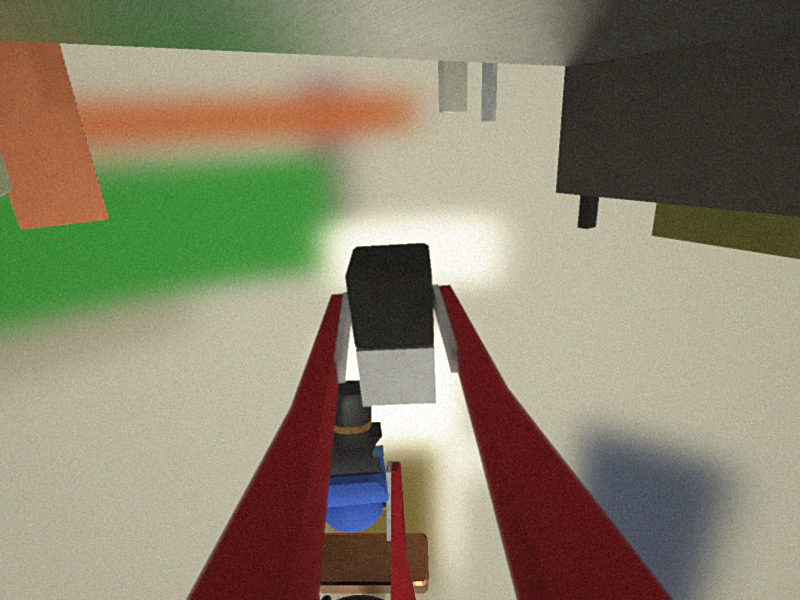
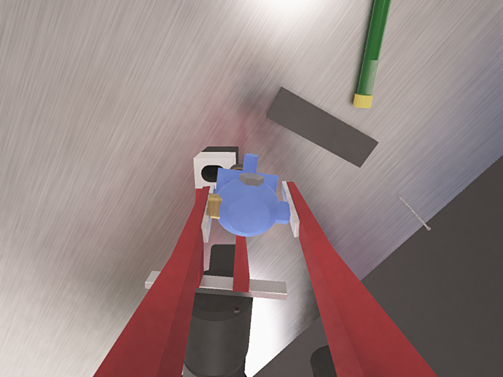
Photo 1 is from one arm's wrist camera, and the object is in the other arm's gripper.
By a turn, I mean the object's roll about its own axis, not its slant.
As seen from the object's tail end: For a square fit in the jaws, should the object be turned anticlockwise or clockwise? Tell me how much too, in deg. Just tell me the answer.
Anticlockwise, 11°

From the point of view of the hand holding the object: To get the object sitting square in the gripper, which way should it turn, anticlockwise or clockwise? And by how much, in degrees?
Anticlockwise, 11°

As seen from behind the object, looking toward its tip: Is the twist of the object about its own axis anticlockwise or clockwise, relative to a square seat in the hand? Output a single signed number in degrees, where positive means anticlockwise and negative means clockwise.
-11

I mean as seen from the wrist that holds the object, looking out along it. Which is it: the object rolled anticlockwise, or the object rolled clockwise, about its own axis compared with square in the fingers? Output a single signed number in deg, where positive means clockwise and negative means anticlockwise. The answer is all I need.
+11
